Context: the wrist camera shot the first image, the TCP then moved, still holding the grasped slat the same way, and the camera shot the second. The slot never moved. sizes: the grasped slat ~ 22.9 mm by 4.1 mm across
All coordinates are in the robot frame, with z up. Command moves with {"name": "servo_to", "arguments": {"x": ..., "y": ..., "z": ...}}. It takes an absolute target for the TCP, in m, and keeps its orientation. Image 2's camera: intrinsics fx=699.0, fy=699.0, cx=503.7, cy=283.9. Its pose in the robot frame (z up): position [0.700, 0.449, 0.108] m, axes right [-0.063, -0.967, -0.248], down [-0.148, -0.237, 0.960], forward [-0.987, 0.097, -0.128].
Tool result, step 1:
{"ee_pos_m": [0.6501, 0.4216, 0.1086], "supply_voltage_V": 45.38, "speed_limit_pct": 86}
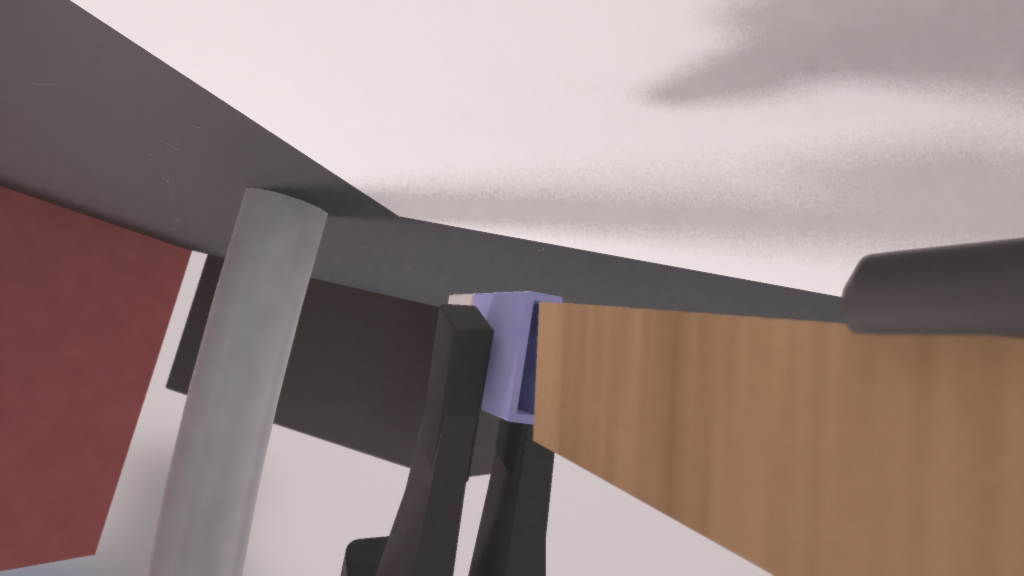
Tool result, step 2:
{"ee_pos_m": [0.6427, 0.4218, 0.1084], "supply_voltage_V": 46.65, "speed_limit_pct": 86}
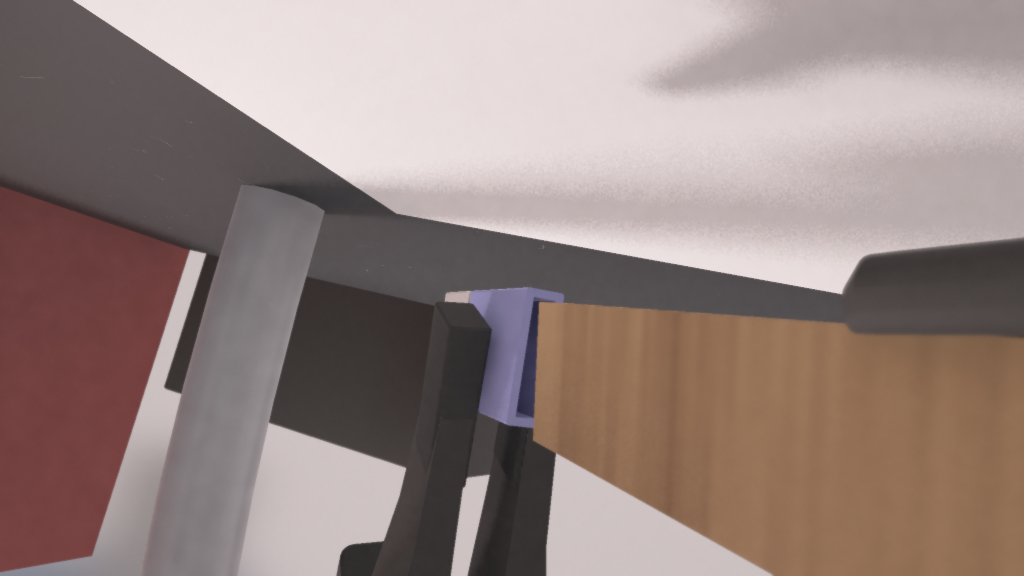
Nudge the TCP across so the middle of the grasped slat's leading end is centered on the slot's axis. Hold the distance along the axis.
{"name": "servo_to", "arguments": {"x": 0.6400, "y": 0.4162, "z": 0.1061}}

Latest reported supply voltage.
46.65 V

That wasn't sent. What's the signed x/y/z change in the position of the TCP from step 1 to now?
[-0.0074, 0.0002, -0.0002]

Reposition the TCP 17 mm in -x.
{"name": "servo_to", "arguments": {"x": 0.6257, "y": 0.4218, "z": 0.1084}}
